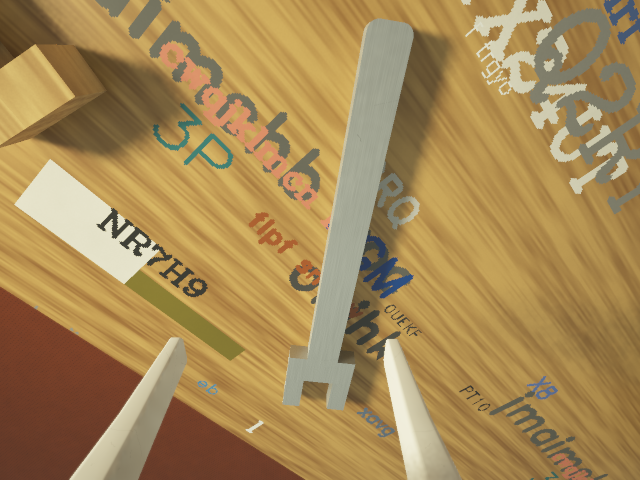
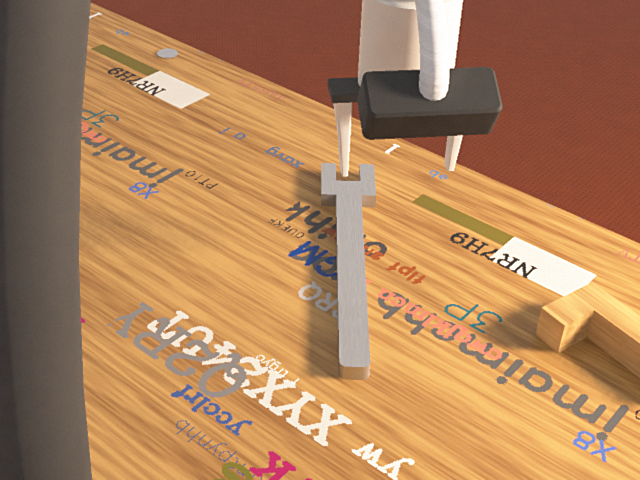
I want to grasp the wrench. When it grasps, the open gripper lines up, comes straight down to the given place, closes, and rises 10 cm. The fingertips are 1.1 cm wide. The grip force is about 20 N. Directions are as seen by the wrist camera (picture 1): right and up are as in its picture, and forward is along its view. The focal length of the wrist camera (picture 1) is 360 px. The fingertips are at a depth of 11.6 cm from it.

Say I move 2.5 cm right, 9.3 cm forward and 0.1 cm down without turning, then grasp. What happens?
It's held firmly, and lifts cleanly.

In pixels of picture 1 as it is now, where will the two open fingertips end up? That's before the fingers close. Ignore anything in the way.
(287, 301) and (398, 302)

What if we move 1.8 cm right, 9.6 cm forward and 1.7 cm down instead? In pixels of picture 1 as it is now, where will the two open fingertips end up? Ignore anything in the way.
(277, 328) and (386, 329)

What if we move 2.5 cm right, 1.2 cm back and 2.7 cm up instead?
(256, 267) and (478, 269)

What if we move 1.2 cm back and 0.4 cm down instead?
(169, 374) and (392, 375)
